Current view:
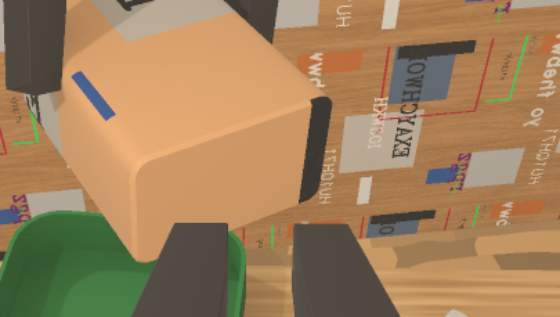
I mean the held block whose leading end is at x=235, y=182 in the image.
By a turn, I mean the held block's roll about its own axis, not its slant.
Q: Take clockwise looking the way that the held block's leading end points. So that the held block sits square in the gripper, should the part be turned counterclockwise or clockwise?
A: Counterclockwise
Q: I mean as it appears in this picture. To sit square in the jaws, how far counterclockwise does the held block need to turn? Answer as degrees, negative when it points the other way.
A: -31
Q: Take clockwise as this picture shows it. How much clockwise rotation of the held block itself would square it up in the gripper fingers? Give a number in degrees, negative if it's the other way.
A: 31
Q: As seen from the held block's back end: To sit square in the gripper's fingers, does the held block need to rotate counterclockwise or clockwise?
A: Counterclockwise
